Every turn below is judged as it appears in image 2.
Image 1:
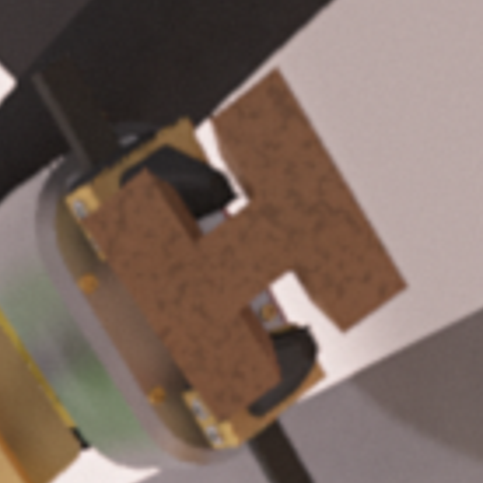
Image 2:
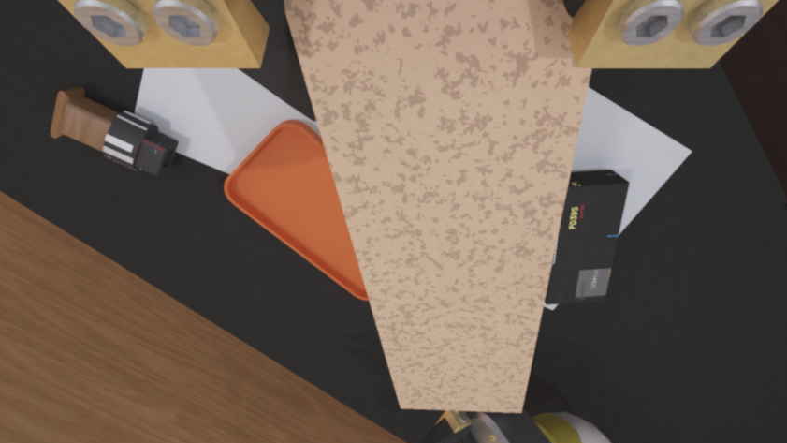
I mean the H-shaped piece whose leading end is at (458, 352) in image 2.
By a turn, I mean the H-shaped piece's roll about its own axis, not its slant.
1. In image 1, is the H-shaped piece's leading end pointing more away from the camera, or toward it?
Toward

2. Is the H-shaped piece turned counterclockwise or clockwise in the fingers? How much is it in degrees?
4 deg clockwise

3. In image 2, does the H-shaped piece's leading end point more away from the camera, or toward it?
Away
